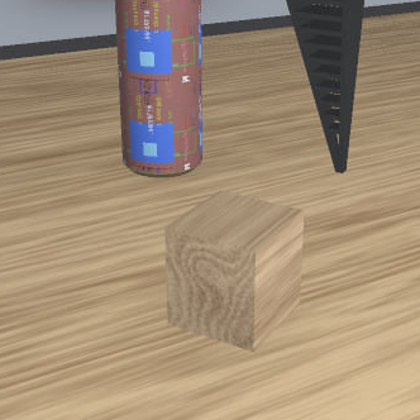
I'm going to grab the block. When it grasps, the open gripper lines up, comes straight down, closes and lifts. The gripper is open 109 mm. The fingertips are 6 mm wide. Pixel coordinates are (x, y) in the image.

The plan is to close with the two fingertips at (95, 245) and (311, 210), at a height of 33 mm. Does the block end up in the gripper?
No.
